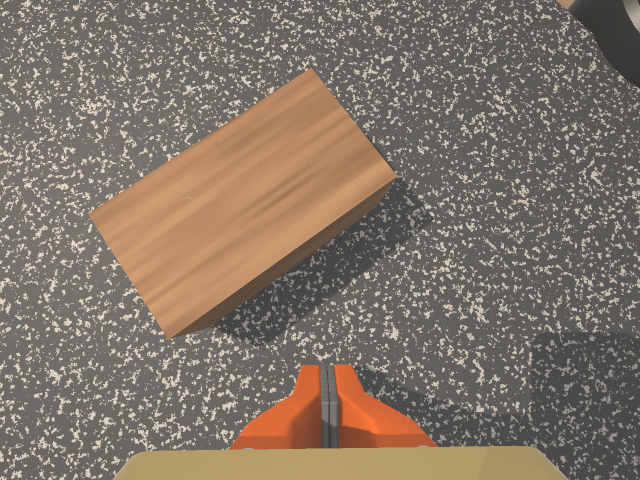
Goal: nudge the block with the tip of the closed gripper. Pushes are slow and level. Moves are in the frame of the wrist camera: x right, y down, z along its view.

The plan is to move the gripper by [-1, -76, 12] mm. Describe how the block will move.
It slides, and turns counterclockwise by about 30° (seen from above).
